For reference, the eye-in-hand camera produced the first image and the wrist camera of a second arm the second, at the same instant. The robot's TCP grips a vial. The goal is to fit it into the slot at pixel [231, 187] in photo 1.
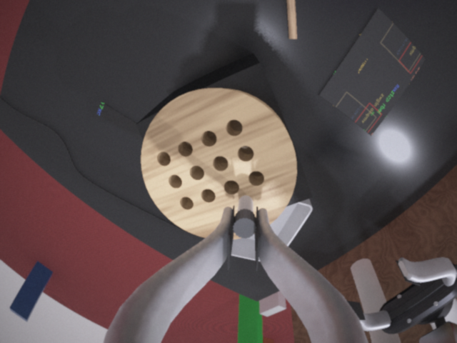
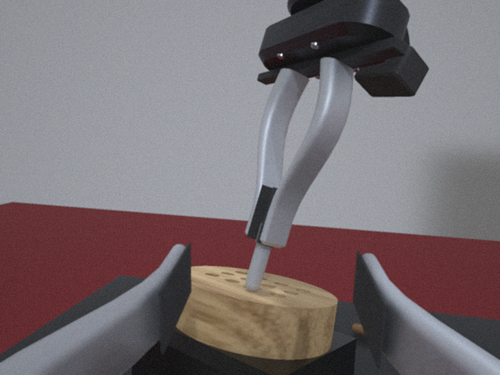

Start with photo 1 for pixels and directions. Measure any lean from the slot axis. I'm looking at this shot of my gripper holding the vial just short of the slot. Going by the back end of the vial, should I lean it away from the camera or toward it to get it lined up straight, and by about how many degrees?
Away from the camera, 6°

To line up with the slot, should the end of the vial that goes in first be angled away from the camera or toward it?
toward

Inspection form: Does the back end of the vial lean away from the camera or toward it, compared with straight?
The back end leans 6° toward the camera.

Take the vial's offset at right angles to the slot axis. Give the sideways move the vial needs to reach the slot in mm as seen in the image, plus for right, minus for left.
-11.4 mm

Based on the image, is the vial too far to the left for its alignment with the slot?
No

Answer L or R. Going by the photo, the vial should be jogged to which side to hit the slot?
L

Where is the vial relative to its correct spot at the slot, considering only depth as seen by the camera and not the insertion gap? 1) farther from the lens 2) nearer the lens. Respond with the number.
1

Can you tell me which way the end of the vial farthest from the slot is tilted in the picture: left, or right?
Right
